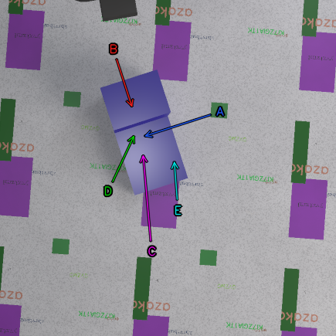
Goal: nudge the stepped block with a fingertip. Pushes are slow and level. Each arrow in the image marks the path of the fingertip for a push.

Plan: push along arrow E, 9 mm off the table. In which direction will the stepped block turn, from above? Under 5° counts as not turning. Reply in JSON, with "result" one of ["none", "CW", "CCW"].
{"result": "CCW"}
